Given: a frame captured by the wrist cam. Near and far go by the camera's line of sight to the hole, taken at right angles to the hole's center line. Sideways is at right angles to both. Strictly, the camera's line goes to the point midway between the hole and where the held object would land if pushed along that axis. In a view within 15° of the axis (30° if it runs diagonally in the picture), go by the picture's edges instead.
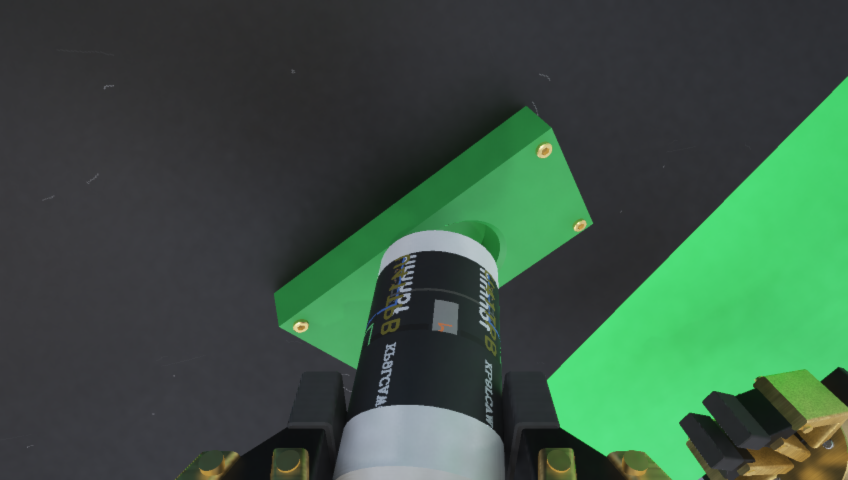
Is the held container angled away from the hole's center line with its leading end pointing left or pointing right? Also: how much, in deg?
23° right
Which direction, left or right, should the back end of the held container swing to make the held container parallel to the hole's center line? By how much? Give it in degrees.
23° right
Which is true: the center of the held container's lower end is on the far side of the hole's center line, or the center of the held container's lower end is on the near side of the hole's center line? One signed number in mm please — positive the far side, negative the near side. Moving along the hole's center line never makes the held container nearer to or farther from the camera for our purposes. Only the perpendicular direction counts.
-20.7
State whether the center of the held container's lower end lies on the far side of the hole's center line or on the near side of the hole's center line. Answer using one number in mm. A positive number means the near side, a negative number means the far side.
20.7
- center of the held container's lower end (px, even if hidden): (438, 270)
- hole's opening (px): (454, 266)
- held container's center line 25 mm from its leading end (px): (433, 330)
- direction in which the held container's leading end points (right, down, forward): [0.09, -0.68, 0.73]
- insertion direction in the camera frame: [-0.33, -0.63, 0.70]
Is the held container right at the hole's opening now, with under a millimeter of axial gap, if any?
no
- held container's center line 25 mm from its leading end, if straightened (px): (468, 326)
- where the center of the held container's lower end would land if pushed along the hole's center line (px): (423, 241)
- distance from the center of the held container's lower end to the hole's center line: 21.4 mm
